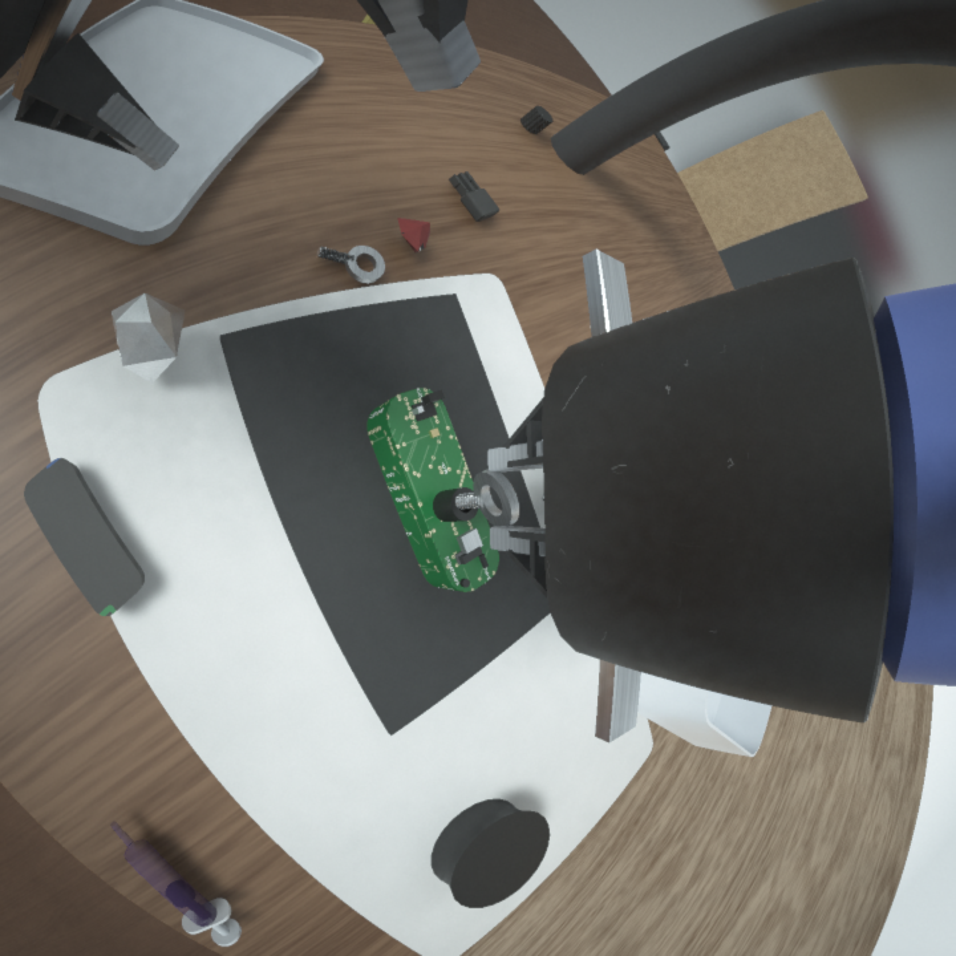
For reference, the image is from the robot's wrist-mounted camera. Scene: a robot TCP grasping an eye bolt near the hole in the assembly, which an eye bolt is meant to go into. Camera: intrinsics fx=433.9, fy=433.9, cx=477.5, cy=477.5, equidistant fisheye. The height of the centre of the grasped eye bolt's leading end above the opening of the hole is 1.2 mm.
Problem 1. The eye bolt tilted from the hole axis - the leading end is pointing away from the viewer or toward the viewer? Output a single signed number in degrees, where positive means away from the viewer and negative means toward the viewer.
8
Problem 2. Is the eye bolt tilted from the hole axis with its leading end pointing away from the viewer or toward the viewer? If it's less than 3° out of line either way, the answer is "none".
Away
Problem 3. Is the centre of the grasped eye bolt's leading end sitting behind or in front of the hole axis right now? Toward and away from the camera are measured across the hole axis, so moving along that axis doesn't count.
In front
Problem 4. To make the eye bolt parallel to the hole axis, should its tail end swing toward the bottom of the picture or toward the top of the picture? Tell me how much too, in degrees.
1° up
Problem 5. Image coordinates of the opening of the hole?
[465, 504]
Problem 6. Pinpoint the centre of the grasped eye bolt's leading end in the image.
[461, 501]
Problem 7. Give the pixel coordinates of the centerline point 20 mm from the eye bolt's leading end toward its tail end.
[488, 499]
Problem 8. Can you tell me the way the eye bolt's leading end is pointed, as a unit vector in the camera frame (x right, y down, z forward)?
[-0.49, 0.08, 0.87]
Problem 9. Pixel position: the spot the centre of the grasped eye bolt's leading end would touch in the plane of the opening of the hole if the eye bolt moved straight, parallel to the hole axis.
[459, 501]
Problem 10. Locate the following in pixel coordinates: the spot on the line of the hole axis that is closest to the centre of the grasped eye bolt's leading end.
[467, 503]
